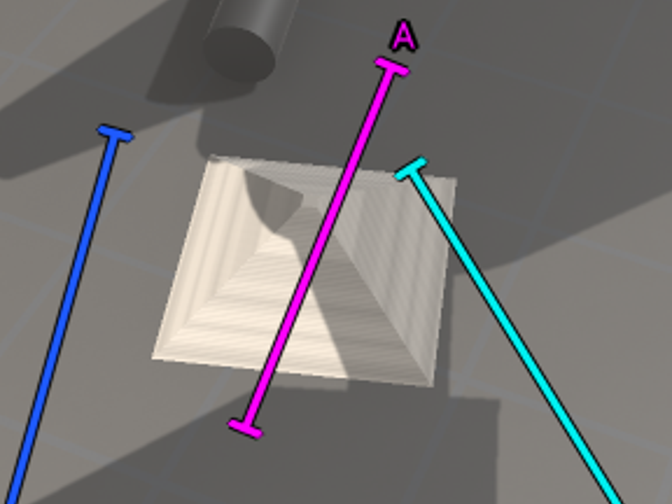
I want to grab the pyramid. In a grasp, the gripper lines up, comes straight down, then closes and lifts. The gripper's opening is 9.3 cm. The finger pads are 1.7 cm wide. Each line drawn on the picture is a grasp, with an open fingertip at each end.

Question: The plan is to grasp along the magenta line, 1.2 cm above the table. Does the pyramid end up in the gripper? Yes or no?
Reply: No
